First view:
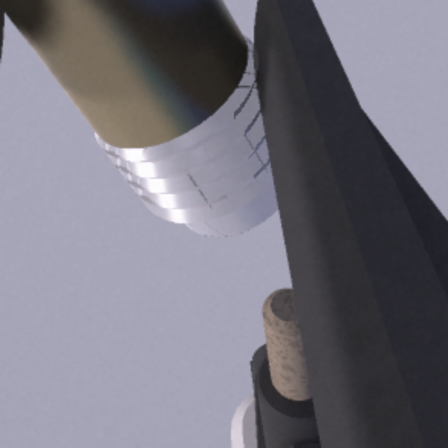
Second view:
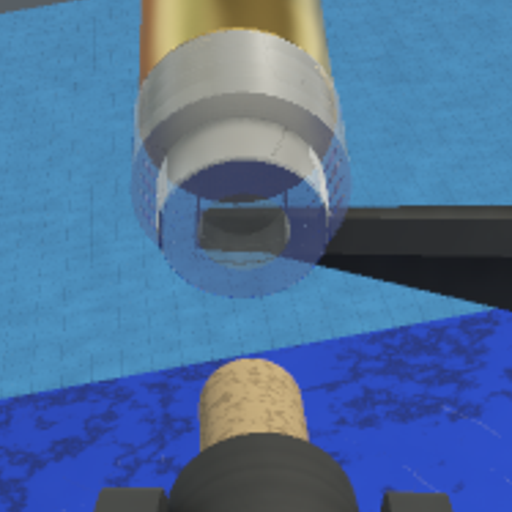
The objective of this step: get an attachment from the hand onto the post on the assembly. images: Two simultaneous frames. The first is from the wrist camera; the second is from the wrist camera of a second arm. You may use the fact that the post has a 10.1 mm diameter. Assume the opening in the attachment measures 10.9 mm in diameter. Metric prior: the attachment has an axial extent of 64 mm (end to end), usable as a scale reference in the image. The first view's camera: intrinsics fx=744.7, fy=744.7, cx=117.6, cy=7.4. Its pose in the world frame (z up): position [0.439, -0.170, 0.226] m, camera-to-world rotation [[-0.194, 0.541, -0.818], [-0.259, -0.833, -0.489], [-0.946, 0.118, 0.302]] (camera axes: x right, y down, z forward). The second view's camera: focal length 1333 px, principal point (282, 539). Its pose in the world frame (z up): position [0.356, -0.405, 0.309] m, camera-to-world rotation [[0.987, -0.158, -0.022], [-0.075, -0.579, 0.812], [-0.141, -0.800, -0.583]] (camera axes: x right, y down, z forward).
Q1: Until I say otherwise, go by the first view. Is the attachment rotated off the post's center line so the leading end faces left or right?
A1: Right
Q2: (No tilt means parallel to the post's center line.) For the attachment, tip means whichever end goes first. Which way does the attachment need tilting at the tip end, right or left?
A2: Left
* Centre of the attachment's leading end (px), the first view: (235, 184)
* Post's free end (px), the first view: (289, 305)
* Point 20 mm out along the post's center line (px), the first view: (281, 229)
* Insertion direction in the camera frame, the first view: [0.19, 0.84, 0.51]
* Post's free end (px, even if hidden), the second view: (249, 398)
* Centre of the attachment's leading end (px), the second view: (243, 232)
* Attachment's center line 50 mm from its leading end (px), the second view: (231, 13)
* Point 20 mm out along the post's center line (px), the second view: (242, 323)
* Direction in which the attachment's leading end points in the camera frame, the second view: [0.05, 0.77, -0.64]
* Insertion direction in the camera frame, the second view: [0.06, 0.52, -0.85]
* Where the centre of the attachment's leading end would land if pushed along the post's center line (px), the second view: (256, 338)
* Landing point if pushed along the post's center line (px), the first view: (254, 311)
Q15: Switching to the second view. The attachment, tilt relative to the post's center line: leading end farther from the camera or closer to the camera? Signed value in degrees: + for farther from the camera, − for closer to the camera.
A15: +19
